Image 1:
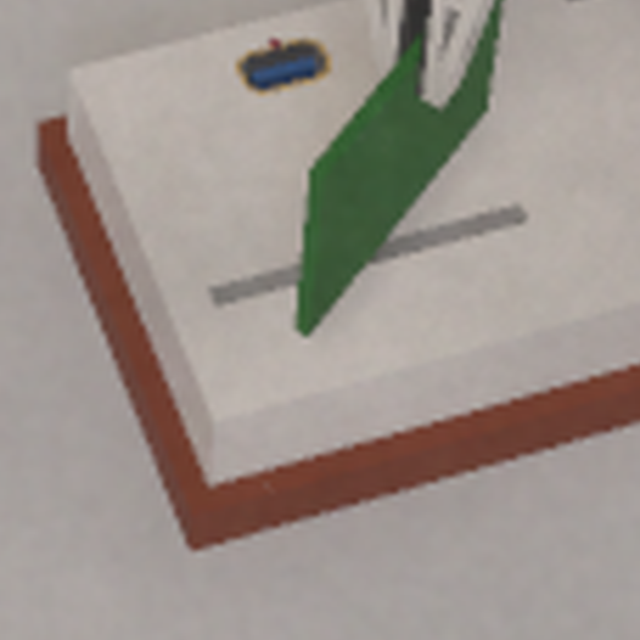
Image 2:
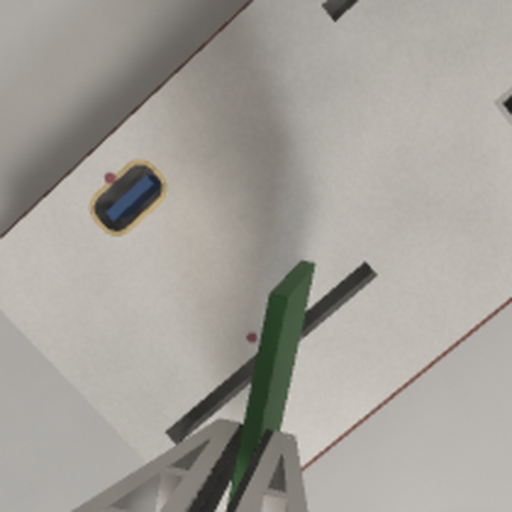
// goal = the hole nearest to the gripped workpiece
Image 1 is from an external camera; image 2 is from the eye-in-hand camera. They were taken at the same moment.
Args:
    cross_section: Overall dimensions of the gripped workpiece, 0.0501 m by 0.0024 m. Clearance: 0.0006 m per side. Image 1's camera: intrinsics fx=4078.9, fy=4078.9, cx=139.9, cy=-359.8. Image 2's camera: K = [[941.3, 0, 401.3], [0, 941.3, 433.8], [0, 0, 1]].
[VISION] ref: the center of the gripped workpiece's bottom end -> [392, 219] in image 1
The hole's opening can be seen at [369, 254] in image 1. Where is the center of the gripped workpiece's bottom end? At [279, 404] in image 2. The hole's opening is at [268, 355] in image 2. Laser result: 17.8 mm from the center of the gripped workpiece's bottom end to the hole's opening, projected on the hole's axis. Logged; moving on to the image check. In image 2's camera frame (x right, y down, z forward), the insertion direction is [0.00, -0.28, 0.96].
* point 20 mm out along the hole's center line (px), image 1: [378, 177]
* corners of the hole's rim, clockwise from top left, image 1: [207, 288], [520, 203], [529, 221], [215, 307]
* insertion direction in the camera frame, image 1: [-0.03, 0.69, 0.73]
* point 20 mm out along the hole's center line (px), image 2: [252, 379]
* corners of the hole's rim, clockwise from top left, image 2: [164, 432], [365, 260], [377, 275], [176, 445]
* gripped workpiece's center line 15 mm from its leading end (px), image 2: [267, 428]
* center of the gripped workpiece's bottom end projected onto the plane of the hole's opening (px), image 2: [290, 380]
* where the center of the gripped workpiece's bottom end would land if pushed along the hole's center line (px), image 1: [384, 287]
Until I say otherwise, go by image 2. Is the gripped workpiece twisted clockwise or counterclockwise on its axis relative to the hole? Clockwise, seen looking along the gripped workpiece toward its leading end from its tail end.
counterclockwise
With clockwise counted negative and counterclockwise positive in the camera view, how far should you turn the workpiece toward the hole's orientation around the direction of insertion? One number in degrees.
-37°
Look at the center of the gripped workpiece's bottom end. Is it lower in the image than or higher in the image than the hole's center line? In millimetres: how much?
lower, 4.8 mm
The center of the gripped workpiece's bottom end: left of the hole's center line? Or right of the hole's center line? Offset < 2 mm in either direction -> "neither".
right
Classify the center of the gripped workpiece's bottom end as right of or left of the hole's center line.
right
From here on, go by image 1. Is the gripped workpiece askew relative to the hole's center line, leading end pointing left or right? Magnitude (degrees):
0°
